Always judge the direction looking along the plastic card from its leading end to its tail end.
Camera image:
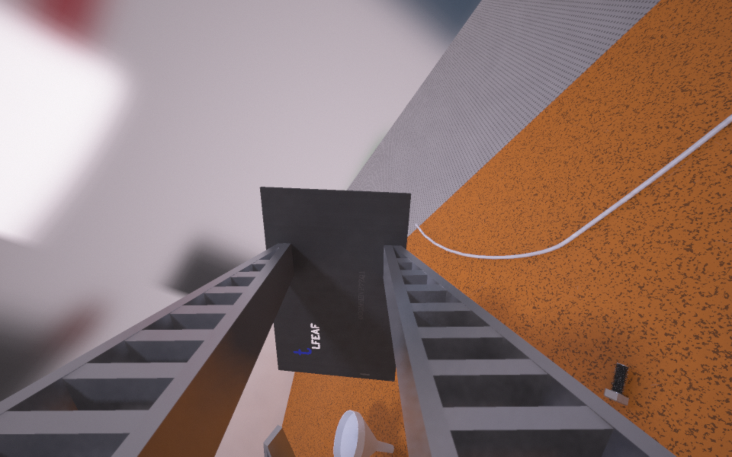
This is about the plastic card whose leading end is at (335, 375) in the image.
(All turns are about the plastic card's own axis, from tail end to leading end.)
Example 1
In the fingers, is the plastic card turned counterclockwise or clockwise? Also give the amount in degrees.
Counterclockwise, 5.4°
